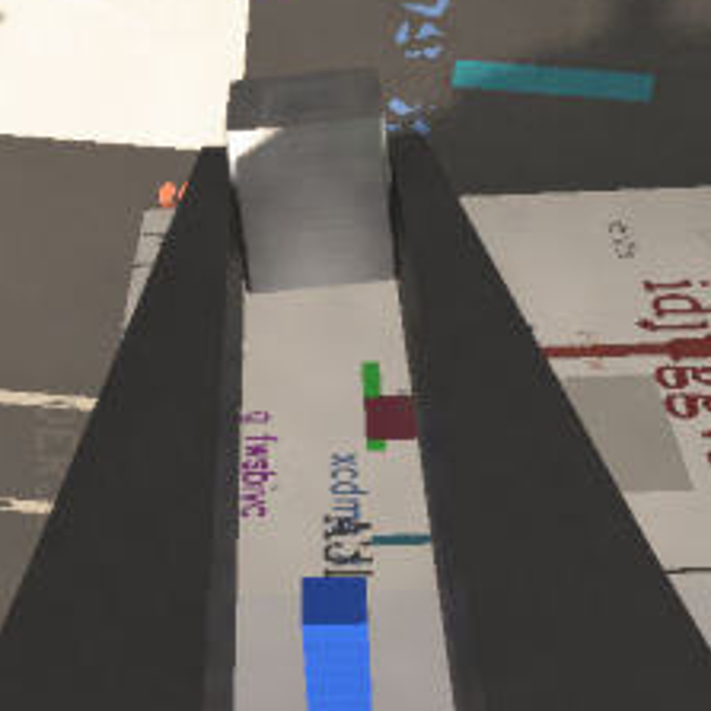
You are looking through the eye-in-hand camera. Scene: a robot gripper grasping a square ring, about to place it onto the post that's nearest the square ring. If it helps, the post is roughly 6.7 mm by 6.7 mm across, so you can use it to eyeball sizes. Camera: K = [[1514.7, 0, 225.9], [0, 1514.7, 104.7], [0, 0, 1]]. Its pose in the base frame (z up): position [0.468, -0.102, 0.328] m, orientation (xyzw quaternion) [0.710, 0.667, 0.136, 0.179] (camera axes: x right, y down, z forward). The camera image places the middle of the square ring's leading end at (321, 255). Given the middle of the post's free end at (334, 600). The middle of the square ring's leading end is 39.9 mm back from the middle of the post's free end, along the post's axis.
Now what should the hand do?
Swing the square ring's back end 3° right and 6° towards the camera, pivoting on its leading end. Shift the square ring 0.6 mm left and 2.9 mm towards the camera. Then slide it straight on.

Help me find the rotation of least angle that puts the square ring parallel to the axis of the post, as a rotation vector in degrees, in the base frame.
[0, 6, -3]

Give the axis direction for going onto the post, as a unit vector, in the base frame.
[1.00, 0.00, 0.00]

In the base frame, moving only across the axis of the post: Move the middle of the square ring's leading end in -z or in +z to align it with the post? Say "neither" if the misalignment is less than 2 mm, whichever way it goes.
+z
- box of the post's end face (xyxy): [301, 576, 368, 625]
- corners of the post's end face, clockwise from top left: (301, 577), (365, 576), (368, 623), (301, 625)
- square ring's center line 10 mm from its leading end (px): (310, 157)
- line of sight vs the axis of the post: 46°
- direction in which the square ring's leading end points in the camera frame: [0.13, 0.93, 0.33]
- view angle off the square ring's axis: 64°
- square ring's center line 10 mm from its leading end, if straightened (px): (316, 161)
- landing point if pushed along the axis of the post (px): (339, 580)
